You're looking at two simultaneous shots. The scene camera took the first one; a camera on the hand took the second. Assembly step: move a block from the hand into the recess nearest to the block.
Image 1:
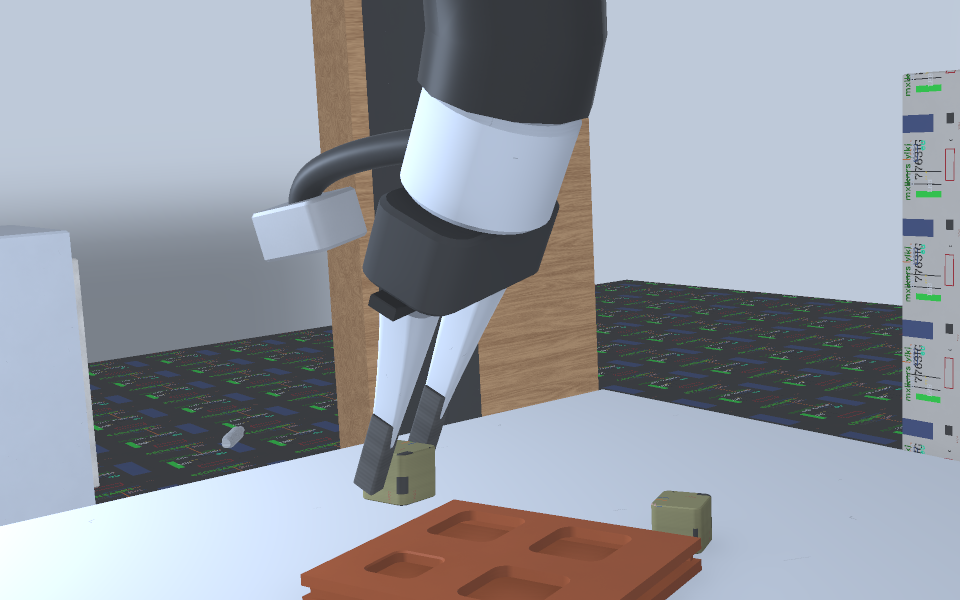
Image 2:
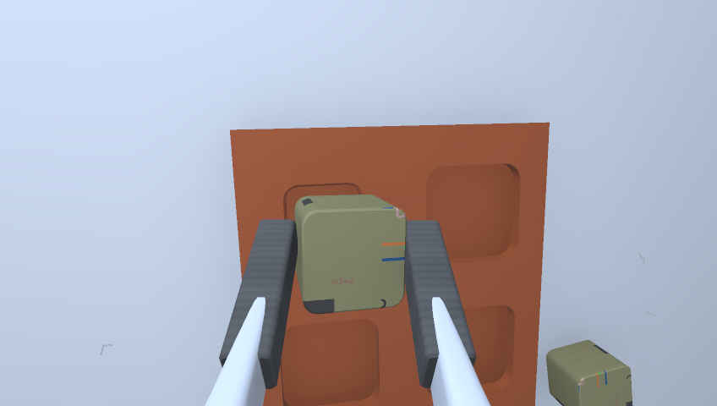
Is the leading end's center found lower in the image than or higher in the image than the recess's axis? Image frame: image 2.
higher

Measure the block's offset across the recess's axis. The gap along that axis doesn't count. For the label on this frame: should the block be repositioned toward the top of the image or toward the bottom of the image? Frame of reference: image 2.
Bottom

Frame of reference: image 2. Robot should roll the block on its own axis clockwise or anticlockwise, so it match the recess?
anticlockwise

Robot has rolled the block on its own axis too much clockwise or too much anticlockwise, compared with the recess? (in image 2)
clockwise

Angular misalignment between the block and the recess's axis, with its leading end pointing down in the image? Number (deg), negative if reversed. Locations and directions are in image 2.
-0.4

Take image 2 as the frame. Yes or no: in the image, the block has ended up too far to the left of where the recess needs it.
No

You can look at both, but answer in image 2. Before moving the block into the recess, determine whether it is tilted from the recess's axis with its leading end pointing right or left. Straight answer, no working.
left

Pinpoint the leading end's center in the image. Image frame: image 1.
(399, 497)

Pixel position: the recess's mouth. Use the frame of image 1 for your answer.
(404, 564)

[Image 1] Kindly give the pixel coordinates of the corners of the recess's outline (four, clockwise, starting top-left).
(361, 569), (398, 549), (447, 558), (410, 579)

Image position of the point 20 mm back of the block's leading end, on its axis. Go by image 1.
(399, 454)

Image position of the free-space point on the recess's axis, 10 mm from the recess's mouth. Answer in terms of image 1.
(403, 543)

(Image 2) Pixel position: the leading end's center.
(338, 237)

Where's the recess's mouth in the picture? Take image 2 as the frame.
(325, 223)

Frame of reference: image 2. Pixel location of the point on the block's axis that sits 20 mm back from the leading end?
(353, 257)

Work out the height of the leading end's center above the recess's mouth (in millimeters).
31.3 mm

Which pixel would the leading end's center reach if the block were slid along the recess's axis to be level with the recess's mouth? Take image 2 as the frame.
(329, 217)

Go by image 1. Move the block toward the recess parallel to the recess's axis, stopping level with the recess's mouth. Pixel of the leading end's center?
(403, 561)
